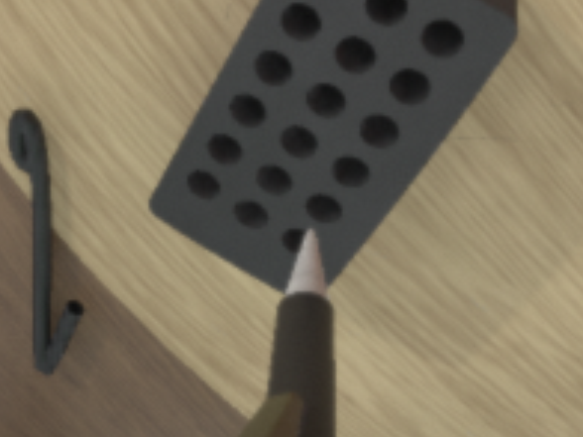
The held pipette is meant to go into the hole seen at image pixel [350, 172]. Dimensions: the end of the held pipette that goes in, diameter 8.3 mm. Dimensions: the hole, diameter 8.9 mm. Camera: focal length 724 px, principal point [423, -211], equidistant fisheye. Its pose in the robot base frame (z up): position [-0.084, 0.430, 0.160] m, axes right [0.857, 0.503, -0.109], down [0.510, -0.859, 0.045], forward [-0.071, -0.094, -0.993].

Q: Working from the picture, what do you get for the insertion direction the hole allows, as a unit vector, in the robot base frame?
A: [0.00, 0.00, -1.00]
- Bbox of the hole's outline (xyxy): [331, 155, 369, 187]
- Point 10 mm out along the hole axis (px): [341, 195]
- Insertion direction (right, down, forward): [0.11, -0.04, 0.99]
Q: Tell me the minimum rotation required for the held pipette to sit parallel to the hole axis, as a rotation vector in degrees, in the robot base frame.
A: [12, -7, 0]
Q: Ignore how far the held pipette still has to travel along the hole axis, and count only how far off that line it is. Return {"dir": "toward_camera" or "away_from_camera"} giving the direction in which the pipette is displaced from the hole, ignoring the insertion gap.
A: {"dir": "away_from_camera"}
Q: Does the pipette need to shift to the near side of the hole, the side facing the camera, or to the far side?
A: near
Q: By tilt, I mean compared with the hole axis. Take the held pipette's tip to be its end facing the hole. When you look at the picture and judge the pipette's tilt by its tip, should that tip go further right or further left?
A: The tip should go further right.
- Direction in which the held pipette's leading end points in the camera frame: [-0.11, 0.07, 0.99]
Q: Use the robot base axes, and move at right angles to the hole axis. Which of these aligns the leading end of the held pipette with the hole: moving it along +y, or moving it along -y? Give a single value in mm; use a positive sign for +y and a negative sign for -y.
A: 4.5
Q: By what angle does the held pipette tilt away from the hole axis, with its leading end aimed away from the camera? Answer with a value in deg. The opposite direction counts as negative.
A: 10.3
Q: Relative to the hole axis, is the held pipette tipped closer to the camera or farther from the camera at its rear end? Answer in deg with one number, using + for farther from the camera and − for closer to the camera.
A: -10.3
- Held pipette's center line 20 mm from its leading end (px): [307, 286]
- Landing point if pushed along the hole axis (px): [333, 180]
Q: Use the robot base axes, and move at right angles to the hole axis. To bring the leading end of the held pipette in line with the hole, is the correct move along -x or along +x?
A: +x
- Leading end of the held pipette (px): [311, 232]
